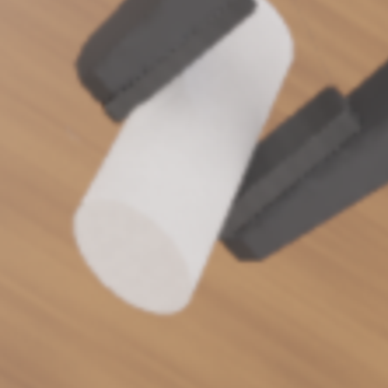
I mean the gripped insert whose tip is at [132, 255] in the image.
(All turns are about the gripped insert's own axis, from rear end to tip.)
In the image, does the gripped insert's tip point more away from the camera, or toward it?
Toward

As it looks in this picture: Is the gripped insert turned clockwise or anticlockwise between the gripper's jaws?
Anticlockwise

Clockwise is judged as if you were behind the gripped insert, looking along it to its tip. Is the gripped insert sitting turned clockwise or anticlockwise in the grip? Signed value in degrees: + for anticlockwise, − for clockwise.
-4

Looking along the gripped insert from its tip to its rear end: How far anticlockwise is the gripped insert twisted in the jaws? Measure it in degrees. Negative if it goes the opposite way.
+4
